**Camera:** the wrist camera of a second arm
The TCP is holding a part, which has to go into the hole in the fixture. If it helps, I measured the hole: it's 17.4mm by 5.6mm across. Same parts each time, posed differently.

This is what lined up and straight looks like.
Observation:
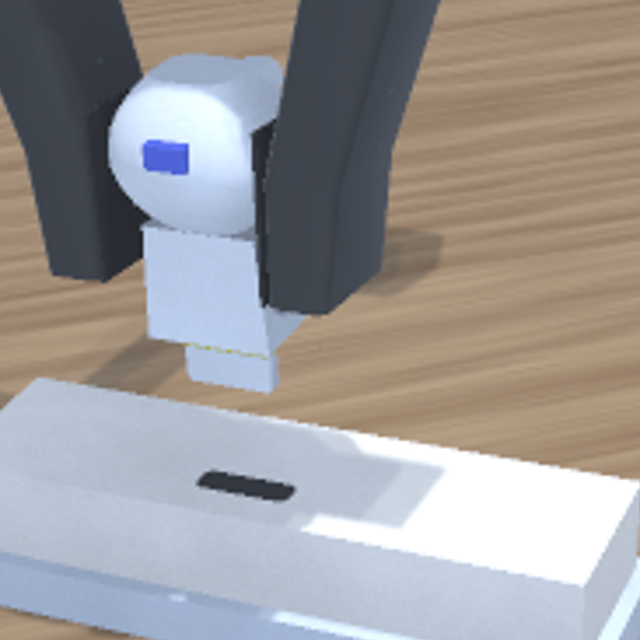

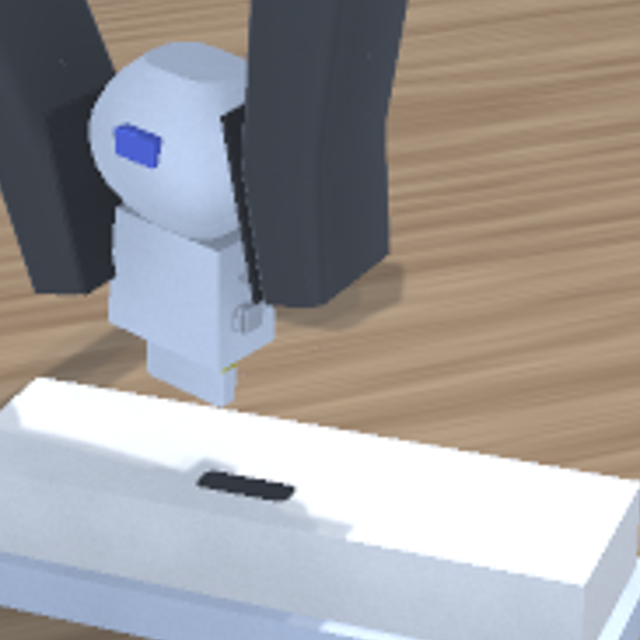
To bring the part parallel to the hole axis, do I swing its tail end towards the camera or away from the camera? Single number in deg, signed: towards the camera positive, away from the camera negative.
-3
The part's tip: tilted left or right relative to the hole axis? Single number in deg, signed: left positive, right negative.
8
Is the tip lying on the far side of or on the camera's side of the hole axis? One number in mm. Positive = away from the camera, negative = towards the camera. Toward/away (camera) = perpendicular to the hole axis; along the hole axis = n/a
-12.4
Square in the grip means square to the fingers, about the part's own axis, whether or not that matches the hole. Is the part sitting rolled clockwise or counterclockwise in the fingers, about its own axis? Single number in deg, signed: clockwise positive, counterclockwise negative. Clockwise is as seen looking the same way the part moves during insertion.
8
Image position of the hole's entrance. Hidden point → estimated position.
(246, 486)
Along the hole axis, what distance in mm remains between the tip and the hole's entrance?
25.7 mm
